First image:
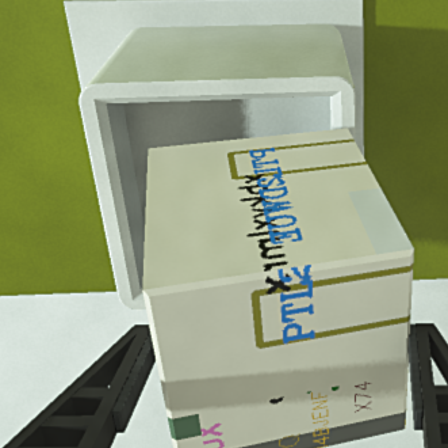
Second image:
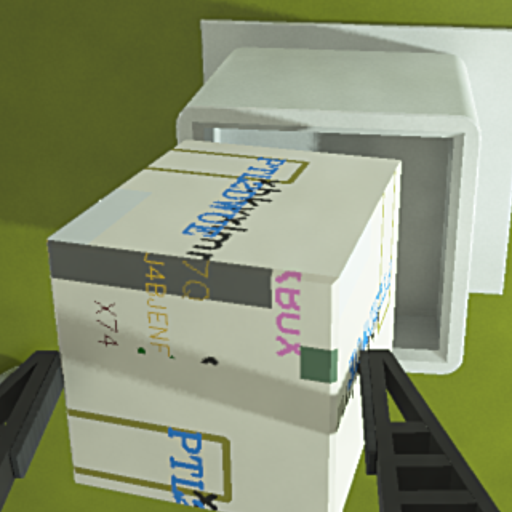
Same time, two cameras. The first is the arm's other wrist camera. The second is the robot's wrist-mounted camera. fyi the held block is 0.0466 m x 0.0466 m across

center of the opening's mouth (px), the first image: [231, 201]
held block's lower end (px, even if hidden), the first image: [258, 219]
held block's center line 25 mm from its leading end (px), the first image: [271, 278]
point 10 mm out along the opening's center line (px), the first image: [228, 220]
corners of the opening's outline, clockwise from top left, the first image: [104, 106], [333, 98], [337, 281], [139, 294]
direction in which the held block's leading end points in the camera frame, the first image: [-0.28, -0.47, 0.84]
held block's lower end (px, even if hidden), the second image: [291, 249]
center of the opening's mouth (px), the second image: [325, 248]
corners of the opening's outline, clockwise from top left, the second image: [201, 130], [454, 140], [438, 355], [213, 342]
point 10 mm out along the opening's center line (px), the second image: [321, 270]
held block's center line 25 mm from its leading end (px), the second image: [253, 303]
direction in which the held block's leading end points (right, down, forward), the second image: [0.24, -0.34, 0.91]
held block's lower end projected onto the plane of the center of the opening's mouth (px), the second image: [295, 237]
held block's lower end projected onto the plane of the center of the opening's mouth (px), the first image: [259, 208]
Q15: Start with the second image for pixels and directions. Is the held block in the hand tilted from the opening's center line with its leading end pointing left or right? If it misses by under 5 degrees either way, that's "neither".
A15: right
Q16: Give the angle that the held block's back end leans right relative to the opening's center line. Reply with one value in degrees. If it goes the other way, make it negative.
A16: -9
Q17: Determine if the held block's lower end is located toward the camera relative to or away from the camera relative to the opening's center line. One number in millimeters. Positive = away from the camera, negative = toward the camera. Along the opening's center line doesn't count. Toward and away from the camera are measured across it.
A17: -0.9
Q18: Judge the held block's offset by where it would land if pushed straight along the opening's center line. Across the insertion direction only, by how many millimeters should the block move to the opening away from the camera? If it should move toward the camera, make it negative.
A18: +0.9 mm
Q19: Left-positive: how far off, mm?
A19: 7.3 mm
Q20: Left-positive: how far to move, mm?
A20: -7.3 mm
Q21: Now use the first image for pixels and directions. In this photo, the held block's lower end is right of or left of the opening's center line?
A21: right
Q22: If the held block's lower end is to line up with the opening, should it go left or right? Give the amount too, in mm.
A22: 7.3 mm left
